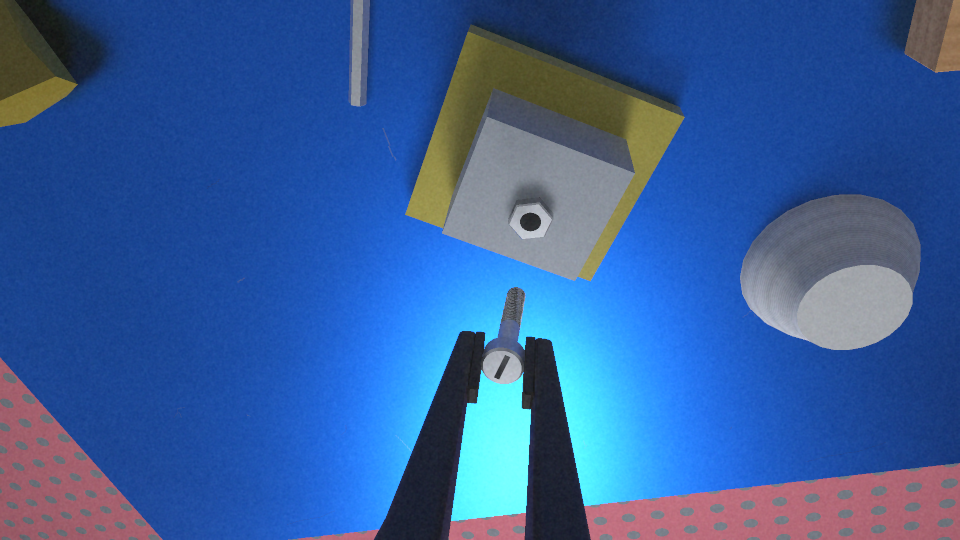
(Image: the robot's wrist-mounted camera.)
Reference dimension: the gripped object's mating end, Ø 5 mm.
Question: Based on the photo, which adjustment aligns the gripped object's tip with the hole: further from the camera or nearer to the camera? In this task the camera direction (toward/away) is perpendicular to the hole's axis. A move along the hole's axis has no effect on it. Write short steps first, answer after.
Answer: Tip at (516, 294), hole at (530, 222)
Gap along the axis ≈ 20.4 mm
Pushed straight in, it lands at (519, 254)
Its miss has a component of 32.6 px further from the camera
Scale that way ≈ 3.04 px/mm
Offset = 32.6 / 3.04 = 10.7 mm
Answer: Nearer
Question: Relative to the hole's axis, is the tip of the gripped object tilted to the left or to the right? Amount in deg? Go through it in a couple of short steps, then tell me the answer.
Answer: Tip at (516, 294)
30 mm back along its center line: (504, 356)
If it were straight, that would be at (510, 371)
The difference has a component of 7.5 px to the left
At about 4.46 px/mm, that's 7.5 / 4.46 = 1.7 mm
Its rear end leans asin(1.7 / 30) = 3° that way, so its tip points to the right
Answer: Right, 3°
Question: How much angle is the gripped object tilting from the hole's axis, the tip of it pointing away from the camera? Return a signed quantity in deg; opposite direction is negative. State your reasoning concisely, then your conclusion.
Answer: Tip at (516, 294)
30 mm back along its center line: (504, 356)
If it were straight, that would be at (510, 371)
The difference has a component of 13.5 px nearer to the camera
At about 3.37 px/mm, that's 13.5 / 3.37 = 4.0 mm
Its rear end leans asin(4.0 / 30) = 8° that way, so its tip points further from the camera
Answer: 8
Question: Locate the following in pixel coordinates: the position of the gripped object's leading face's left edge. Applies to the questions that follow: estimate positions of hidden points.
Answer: (507, 294)
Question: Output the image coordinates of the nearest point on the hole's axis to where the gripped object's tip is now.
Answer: (528, 261)
